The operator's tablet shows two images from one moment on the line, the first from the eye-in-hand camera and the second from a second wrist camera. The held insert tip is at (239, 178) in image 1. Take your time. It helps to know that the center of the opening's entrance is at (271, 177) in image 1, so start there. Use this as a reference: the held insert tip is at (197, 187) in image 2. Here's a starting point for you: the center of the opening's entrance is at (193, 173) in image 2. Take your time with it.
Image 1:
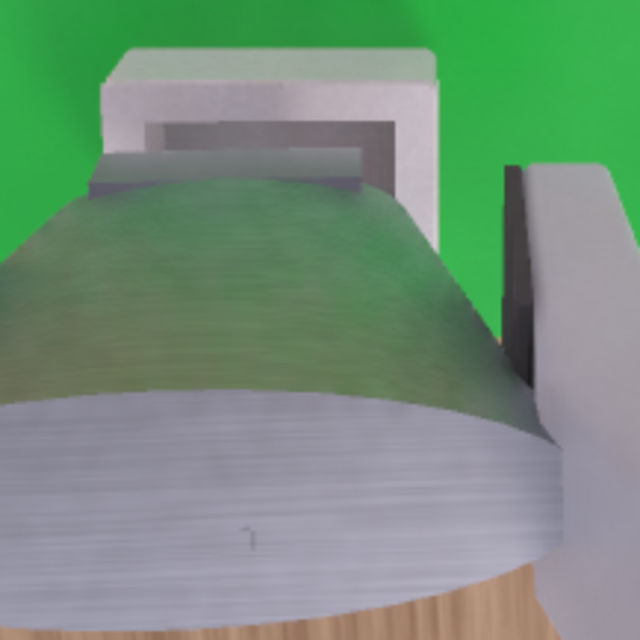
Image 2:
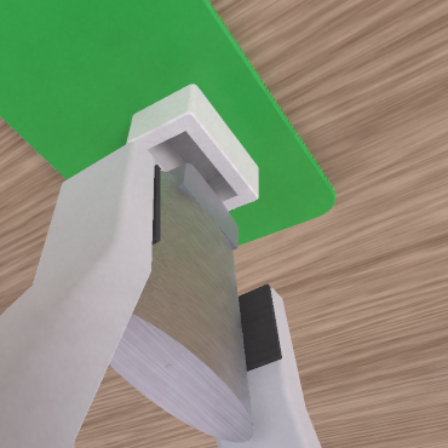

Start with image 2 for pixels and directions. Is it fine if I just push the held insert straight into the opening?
Not yet. Tilt the held insert's rear end 3 degrees away from the camera, pivoting on its tip. Shift the held insert 0.001 m left and 0.002 m towards the camera. Then slide it straight in.
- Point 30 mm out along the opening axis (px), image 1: (229, 324)
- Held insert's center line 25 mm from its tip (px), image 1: (215, 304)
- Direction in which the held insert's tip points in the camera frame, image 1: [-0.07, -0.30, 0.95]
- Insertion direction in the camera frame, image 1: [-0.02, -0.28, 0.96]
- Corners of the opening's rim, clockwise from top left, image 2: (147, 149), (185, 130), (238, 195), (201, 210)
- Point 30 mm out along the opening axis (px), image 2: (182, 274)
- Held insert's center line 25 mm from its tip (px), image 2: (187, 267)
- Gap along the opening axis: 0.002 m
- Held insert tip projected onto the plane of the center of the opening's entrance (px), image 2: (197, 181)
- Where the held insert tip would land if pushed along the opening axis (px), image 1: (242, 170)
